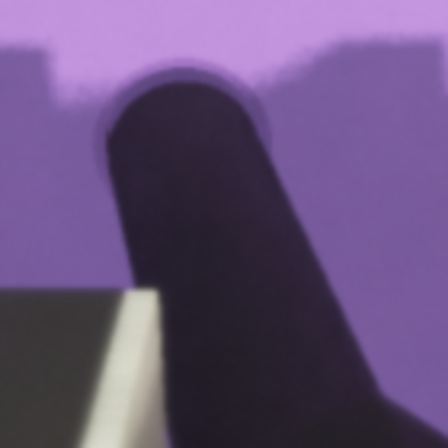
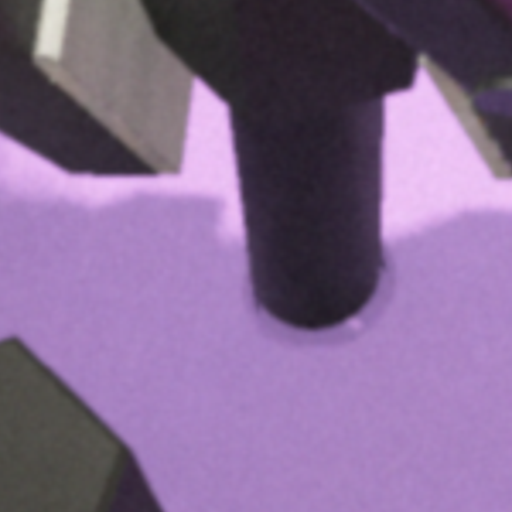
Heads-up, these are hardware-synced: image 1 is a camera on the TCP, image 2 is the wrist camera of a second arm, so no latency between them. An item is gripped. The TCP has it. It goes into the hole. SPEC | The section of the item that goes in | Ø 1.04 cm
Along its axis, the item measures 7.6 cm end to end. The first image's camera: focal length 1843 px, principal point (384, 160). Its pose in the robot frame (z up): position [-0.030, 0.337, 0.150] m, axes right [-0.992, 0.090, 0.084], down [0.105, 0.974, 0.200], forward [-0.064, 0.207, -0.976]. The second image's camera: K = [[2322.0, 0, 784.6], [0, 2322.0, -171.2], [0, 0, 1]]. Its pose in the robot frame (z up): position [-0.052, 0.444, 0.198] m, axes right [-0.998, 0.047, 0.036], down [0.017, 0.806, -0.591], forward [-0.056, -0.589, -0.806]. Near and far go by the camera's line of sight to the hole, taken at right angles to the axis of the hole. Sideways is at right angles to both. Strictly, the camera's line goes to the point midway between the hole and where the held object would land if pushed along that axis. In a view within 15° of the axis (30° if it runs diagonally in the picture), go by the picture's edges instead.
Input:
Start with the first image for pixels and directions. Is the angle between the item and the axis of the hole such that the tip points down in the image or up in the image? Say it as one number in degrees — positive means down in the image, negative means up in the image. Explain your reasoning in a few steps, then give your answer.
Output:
Tip at (183, 153)
30 mm back along its center line: (247, 337)
If it were straight, that would be at (170, 267)
The difference has a component of 74.8 px down in the image
At about 18.41 px/mm, that's 74.8 / 18.41 = 4.1 mm
Its back end leans asin(4.1 / 30) = 8° that way, so its tip points up in the image
=> -8
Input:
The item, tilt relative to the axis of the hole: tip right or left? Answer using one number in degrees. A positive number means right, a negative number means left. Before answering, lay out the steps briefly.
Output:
Tip at (183, 153)
30 mm back along its center line: (247, 337)
If it were straight, that would be at (170, 267)
The difference has a component of 75.1 px right
At about 19.17 px/mm, that's 75.1 / 19.17 = 3.9 mm
Its back end leans asin(3.9 / 30) = 7° that way, so its tip points left
=> -7
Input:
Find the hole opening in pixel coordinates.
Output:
(183, 145)
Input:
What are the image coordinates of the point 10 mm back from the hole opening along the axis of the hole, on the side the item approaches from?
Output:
(179, 175)
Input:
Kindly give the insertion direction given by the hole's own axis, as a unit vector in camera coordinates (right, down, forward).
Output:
[-0.08, -0.20, 0.98]
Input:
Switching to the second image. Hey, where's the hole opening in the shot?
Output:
(319, 280)
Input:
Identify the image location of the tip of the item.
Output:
(315, 266)
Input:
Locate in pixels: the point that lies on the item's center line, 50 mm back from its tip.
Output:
(302, 21)
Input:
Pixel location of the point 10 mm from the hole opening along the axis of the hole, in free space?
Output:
(303, 224)
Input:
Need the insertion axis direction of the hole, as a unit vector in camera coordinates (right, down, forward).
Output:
[-0.04, 0.59, 0.81]
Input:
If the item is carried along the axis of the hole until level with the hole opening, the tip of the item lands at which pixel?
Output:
(320, 281)
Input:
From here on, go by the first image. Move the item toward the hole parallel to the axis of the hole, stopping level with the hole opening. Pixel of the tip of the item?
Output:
(184, 146)
